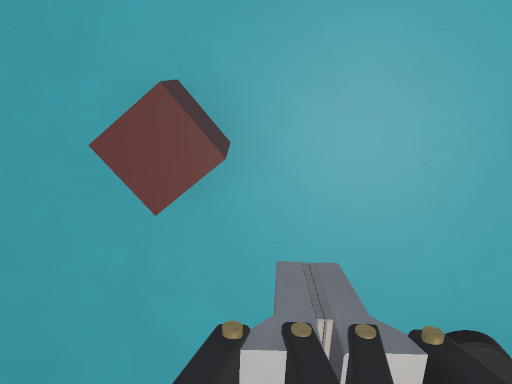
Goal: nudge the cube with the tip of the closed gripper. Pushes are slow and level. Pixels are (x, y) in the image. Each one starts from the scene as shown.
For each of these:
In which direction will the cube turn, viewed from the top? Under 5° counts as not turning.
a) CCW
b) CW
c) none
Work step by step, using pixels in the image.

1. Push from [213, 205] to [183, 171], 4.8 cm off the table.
Center of mass: [167, 143]
The line of the push goes through the center of mass.
That leaves almost no lever to turn it.
Answer: c

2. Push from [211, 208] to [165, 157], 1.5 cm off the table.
Center of mass: [167, 143]
Looking along the push, its line passes 1.3 cm left of the center of mass.
Pushing on the left turns it clockwise.
Answer: b

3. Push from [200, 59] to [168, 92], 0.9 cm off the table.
Center of mass: [167, 143]
Looking along the push, its line passes 2.6 cm right of the center of mass.
Pushing on the right turns it counterclockwise.
Answer: a

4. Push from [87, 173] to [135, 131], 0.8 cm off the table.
Center of mass: [167, 143]
Looking along the push, its line passes 2.2 cm left of the center of mass.
Pushing on the left turns it clockwise.
Answer: b

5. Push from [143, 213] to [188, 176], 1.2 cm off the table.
Center of mass: [167, 143]
Looking along the push, its line passes 2.9 cm right of the center of mass.
Pushing on the right turns it counterclockwise.
Answer: a

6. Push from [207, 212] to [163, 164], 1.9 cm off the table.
Center of mass: [167, 143]
Looking along the push, its line passes 1.6 cm left of the center of mass.
Pushing on the left turns it clockwise.
Answer: b
